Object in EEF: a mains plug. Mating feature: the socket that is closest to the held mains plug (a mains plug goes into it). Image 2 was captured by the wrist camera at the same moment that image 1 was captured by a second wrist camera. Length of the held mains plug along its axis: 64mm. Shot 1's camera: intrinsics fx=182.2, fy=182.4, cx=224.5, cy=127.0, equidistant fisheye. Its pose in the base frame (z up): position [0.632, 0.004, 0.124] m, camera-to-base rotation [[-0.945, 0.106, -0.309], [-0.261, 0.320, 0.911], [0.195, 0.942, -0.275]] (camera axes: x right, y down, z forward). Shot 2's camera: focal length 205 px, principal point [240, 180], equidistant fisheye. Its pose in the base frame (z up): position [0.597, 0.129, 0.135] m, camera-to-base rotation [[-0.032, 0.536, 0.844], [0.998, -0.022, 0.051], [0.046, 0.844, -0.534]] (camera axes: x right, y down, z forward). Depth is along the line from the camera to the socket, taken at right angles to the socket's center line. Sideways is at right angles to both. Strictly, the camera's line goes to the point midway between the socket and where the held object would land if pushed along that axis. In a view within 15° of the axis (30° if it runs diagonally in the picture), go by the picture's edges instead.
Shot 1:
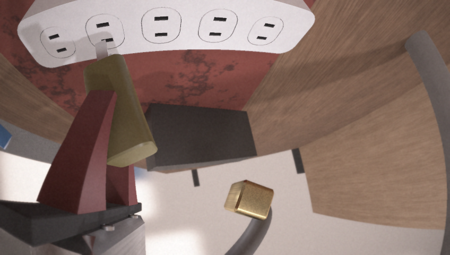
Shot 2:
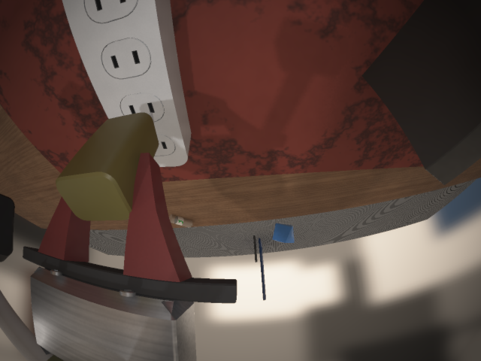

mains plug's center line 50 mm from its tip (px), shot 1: [123, 128]
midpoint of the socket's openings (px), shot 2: [141, 109]
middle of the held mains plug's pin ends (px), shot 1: [103, 49]
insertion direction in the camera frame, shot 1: [-0.20, -0.94, 0.27]
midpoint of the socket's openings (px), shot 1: [105, 33]
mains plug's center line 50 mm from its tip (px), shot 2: [105, 174]
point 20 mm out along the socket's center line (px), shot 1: [98, 58]
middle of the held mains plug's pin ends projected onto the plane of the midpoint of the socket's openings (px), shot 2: [146, 108]
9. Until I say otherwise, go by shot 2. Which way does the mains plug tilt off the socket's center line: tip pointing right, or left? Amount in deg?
right, 8°
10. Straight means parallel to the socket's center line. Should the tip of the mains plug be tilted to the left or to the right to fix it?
The tip should be tilted to the left.
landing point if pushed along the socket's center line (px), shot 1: [106, 37]
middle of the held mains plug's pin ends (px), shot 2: [142, 119]
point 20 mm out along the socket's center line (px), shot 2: [131, 132]
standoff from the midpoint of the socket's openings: 10 mm
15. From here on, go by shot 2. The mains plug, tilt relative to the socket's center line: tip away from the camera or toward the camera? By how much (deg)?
away, 15°
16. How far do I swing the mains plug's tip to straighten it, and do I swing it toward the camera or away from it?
15°, toward the camera
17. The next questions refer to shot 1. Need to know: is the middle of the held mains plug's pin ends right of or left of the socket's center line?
right
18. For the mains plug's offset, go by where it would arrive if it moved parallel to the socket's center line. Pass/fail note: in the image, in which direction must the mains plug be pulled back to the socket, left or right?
Left
